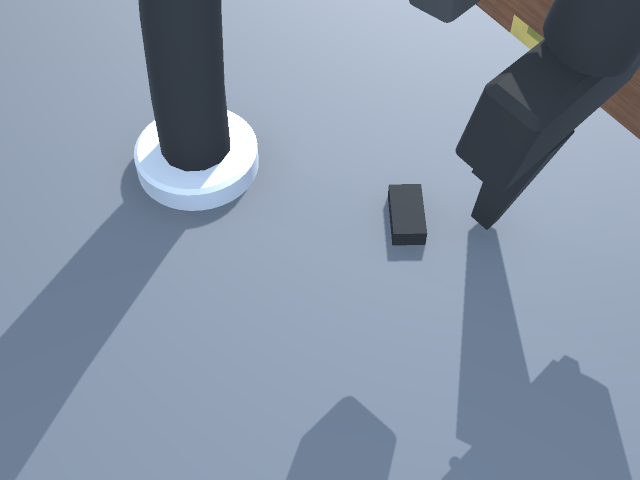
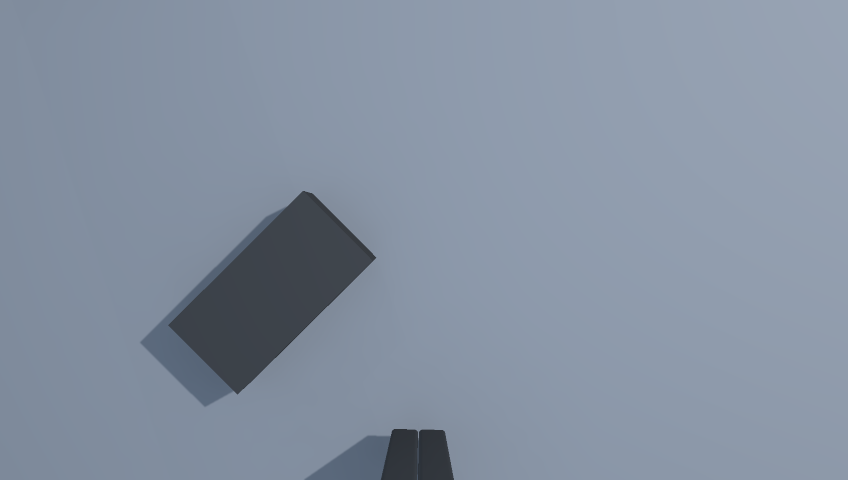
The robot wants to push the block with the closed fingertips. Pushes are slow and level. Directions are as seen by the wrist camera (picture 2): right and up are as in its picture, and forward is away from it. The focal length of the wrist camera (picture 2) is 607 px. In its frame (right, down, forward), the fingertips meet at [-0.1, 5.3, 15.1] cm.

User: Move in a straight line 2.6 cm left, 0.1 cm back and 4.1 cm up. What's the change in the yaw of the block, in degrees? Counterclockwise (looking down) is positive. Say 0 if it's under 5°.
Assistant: 29

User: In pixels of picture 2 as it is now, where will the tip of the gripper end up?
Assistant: [313, 288]

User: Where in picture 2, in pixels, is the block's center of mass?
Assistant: [276, 290]

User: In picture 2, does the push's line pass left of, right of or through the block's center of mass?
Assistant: Right of it
